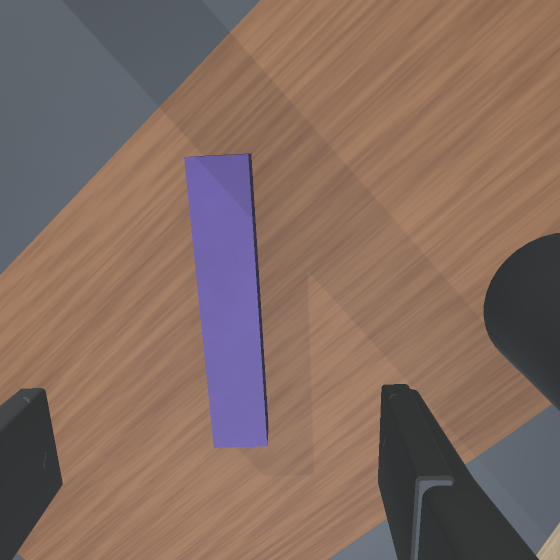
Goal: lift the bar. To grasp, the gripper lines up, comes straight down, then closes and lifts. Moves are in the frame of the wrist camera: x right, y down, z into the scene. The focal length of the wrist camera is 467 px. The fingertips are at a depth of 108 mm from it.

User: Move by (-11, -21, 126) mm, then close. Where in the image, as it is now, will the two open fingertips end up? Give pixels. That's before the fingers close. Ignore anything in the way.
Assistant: (154, 311) and (303, 308)

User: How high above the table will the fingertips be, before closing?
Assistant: 12 mm

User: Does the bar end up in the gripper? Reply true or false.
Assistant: true

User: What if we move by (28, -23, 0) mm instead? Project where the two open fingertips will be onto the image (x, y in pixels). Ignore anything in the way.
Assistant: (176, 339) and (502, 334)
